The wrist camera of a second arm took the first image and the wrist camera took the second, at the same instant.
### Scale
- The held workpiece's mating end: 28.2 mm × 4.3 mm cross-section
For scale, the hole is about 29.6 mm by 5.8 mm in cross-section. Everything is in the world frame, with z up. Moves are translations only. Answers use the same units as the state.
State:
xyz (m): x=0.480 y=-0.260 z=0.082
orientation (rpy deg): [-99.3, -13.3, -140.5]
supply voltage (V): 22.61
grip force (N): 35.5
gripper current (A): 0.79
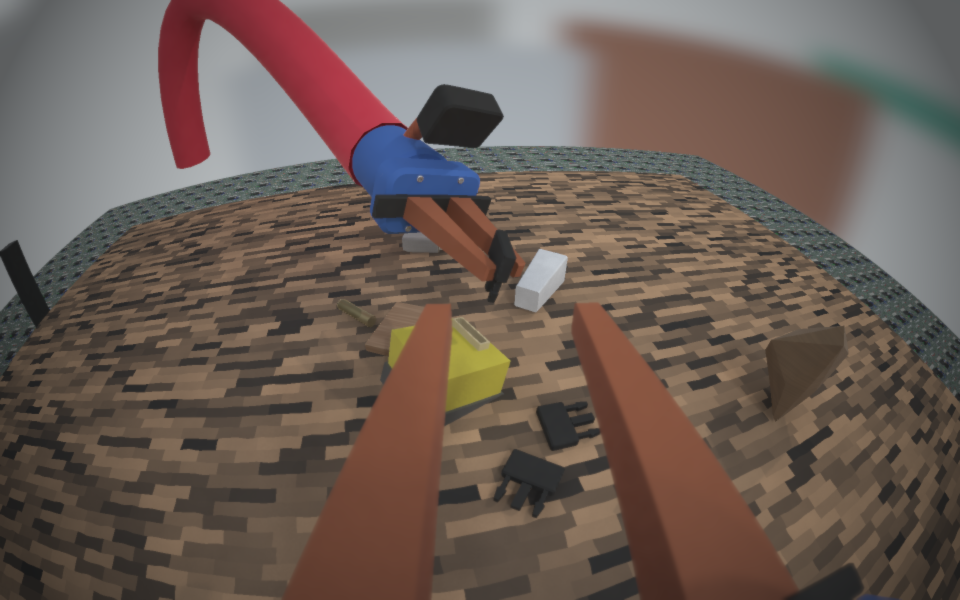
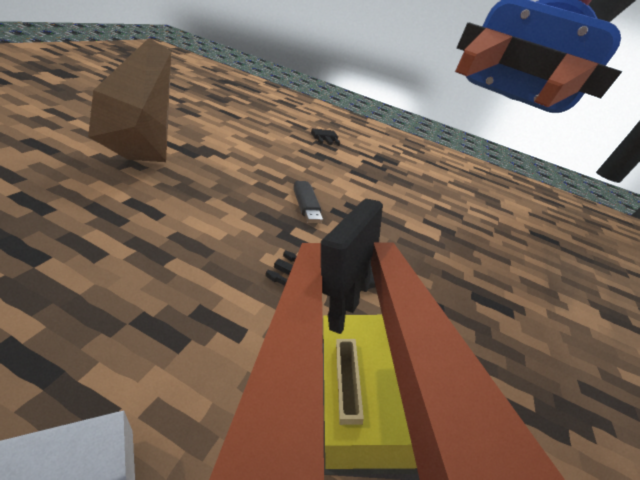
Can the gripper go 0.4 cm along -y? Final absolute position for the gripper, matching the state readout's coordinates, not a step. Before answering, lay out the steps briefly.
Now at x=0.480 y=-0.260 z=0.082
Move by x=0.000 y=-0.004 z=0.000
x: 0.480 + 0.000 = 0.480
y: -0.260 - 0.004 = -0.264
z: 0.082 + 0.000 = 0.082
So: x=0.480 y=-0.264 z=0.082
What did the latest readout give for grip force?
35.5 N
